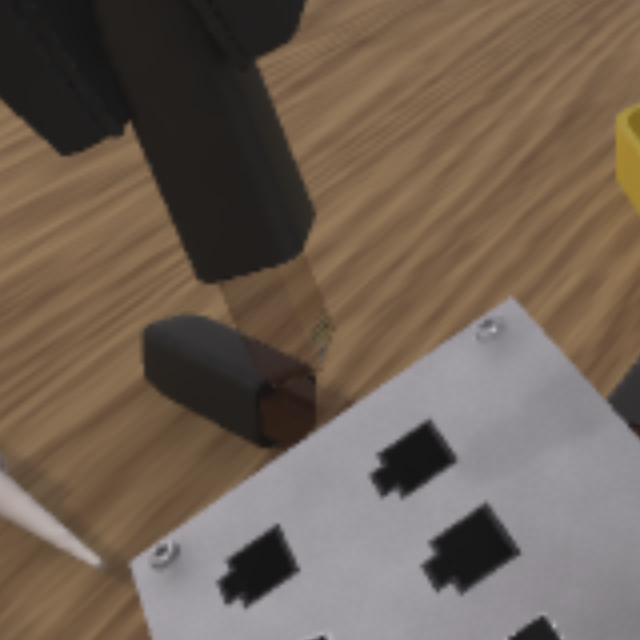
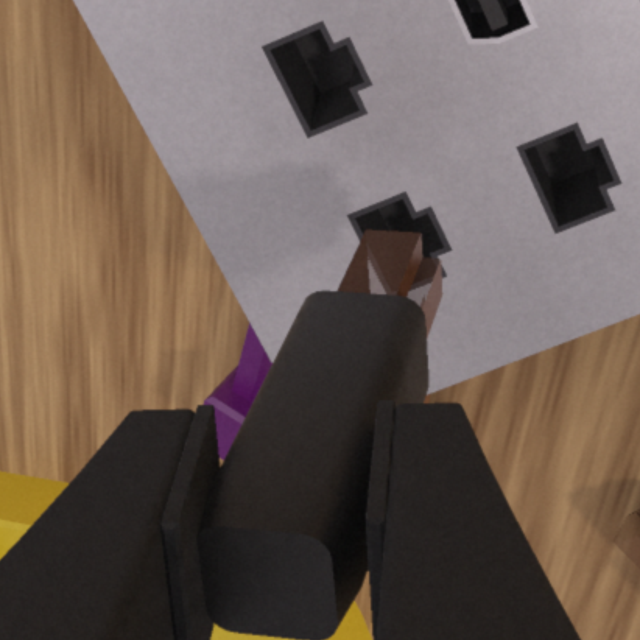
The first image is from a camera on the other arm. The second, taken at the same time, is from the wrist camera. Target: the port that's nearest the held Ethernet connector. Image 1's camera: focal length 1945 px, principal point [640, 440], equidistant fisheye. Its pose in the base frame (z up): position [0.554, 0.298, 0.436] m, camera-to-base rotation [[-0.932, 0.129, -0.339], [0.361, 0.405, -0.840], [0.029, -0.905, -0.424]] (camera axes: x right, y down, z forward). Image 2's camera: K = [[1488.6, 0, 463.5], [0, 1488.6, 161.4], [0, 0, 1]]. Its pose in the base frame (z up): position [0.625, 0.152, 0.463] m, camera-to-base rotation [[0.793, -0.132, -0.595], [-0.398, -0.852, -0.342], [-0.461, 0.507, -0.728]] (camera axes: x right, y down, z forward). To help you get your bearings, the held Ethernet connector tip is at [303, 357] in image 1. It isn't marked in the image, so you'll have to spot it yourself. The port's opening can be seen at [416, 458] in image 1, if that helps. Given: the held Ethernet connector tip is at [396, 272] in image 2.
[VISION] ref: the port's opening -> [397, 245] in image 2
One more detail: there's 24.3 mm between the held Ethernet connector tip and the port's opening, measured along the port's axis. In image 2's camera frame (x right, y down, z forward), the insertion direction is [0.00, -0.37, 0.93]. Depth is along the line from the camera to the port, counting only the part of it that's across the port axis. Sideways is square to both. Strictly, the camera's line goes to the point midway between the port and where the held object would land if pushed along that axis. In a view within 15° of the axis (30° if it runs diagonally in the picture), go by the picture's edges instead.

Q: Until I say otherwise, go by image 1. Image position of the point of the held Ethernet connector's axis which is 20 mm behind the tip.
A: [243, 212]
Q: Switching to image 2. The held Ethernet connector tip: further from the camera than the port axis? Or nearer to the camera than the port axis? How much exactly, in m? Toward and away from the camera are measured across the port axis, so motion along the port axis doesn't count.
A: 0.008 m nearer
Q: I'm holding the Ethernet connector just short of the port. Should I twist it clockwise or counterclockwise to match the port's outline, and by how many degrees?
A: Counterclockwise, 21.9 degrees.
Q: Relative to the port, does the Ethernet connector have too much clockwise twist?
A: Yes.
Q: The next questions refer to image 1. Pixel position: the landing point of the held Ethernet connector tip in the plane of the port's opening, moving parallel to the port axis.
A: [404, 498]
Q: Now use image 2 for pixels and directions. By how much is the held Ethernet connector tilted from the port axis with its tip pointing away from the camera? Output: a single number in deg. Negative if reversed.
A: -6.6
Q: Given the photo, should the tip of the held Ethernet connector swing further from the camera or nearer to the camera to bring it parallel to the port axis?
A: further
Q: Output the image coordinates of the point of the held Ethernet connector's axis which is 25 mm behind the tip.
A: [344, 398]
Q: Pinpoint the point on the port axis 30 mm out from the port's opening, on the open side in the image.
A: [387, 355]
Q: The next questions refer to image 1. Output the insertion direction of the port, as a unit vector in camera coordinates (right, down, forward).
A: [0.45, 0.72, 0.54]
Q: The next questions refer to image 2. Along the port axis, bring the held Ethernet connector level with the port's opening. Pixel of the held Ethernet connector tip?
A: [403, 192]
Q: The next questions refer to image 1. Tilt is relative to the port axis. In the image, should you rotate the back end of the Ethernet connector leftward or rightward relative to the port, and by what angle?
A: Leftward, 11.7°
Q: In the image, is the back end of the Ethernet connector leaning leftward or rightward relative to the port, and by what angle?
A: Rightward, 11.7°
